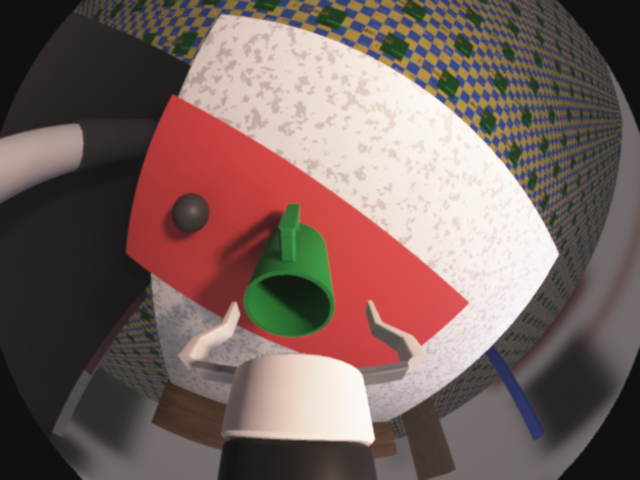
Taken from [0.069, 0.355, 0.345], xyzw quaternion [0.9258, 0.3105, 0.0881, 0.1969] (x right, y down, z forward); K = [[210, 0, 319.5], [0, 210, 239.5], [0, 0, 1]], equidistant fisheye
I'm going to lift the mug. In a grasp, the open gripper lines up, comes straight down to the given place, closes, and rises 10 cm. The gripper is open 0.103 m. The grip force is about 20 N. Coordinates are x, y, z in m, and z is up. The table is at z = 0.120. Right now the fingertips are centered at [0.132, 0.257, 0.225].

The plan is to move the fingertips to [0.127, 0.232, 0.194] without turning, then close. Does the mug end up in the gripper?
Yes.

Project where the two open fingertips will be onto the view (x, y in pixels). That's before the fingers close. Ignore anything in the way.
[232, 299] and [337, 299]

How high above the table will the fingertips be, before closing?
0.074 m

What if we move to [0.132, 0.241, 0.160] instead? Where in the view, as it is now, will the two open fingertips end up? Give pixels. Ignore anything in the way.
[248, 276] and [342, 275]

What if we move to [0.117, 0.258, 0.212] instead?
[228, 289] and [350, 288]
